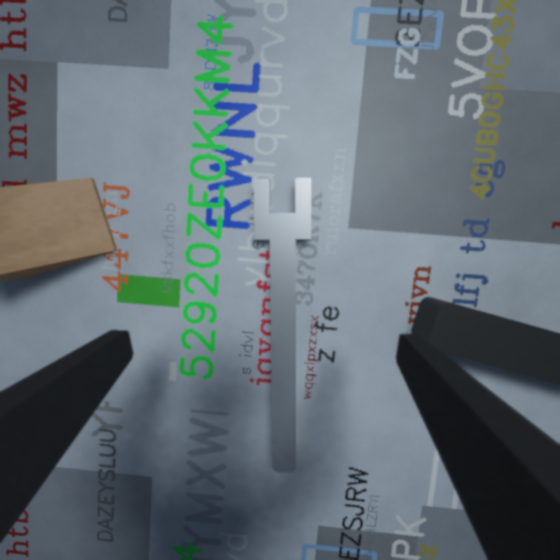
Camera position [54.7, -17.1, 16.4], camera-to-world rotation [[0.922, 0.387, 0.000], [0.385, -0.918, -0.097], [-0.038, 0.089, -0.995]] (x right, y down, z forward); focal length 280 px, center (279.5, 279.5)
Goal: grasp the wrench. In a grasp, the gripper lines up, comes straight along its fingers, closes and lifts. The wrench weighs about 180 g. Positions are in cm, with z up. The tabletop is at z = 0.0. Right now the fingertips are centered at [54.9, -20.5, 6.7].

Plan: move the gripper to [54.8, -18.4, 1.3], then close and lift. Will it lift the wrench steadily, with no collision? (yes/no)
no
